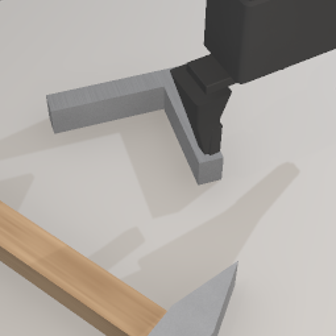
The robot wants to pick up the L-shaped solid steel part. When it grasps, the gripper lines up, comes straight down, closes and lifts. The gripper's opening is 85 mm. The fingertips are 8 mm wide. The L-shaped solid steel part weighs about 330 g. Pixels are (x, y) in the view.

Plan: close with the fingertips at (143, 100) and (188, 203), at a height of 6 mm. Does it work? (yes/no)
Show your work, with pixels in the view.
Way in: a finger hits the L-shaped solid steel part at (149, 82).
Answer: no
